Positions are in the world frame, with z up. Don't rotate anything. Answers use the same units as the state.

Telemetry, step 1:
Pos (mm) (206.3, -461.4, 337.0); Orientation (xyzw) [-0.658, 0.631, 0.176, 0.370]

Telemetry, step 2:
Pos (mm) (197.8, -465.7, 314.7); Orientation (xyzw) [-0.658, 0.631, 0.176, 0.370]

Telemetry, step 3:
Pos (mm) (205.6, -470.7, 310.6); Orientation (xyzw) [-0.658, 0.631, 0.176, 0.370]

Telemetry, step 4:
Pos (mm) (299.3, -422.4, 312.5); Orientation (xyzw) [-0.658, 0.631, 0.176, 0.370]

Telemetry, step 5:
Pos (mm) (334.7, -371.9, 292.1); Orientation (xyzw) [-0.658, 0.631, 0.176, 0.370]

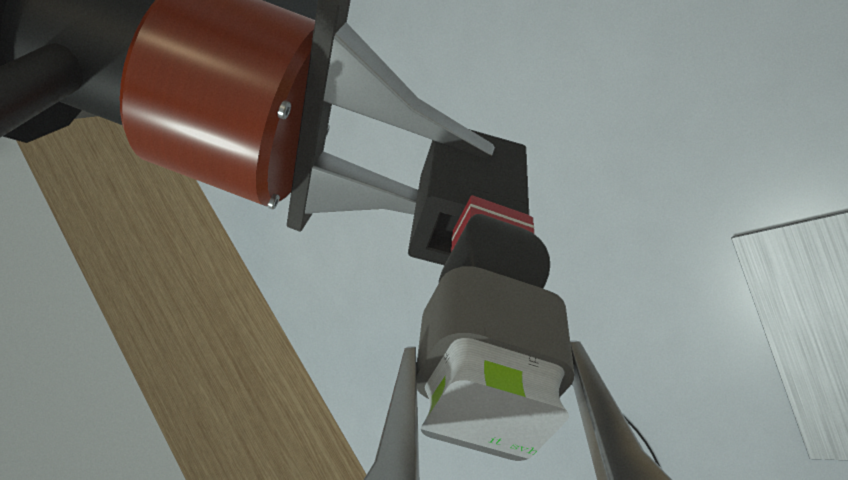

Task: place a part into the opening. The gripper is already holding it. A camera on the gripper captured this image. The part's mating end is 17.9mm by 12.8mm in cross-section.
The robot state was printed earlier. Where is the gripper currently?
(334.7, -371.9, 292.1)

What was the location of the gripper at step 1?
(206.3, -461.4, 337.0)
